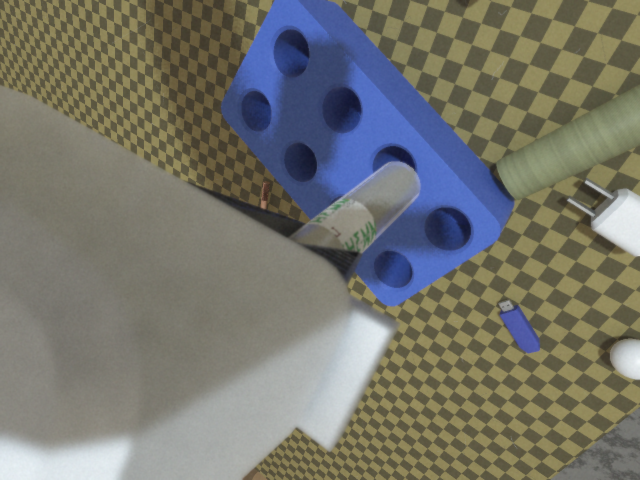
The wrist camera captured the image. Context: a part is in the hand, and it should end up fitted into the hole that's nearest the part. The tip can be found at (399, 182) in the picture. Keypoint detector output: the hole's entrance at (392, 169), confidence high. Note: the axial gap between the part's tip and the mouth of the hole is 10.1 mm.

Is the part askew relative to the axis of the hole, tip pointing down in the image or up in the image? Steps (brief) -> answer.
Tip at (399, 182)
50 mm back along its center line: (354, 221)
If it were straight, that would be at (359, 209)
The difference has a component of 13.7 px down in the image
At about 1.96 px/mm, that's 13.7 / 1.96 = 7.0 mm
Its back end leans asin(7.0 / 50) = 8° that way, so its tip points up in the image
=> up
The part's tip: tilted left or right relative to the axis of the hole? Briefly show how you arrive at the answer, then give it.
Tip at (399, 182)
50 mm back along its center line: (354, 221)
If it were straight, that would be at (359, 209)
The difference has a component of 5.2 px left
At about 1.93 px/mm, that's 5.2 / 1.93 = 2.7 mm
Its back end leans asin(2.7 / 50) = 3° that way, so its tip points right
=> right
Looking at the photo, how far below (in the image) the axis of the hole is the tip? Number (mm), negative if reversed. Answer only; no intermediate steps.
4.1
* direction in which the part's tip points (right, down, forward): [0.57, -0.47, 0.68]
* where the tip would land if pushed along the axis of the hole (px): (405, 178)
